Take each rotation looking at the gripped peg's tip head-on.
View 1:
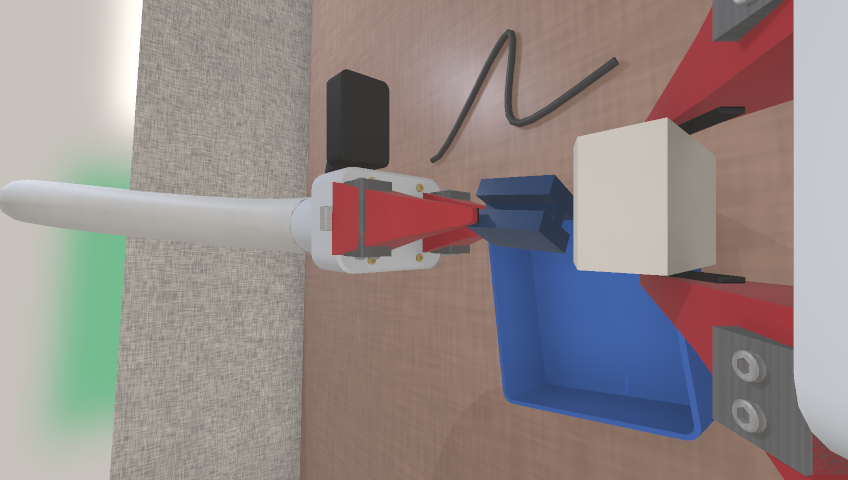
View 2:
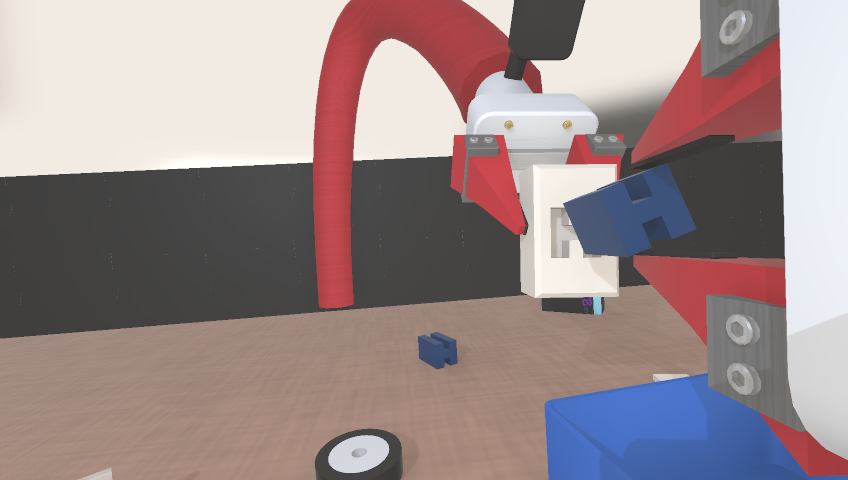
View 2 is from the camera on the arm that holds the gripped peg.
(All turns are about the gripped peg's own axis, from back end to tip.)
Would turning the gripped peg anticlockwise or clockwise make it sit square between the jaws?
Anticlockwise
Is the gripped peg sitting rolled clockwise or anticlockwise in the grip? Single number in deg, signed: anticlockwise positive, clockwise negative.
-22.2
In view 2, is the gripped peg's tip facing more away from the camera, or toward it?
Away
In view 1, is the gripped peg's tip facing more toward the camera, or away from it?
Toward
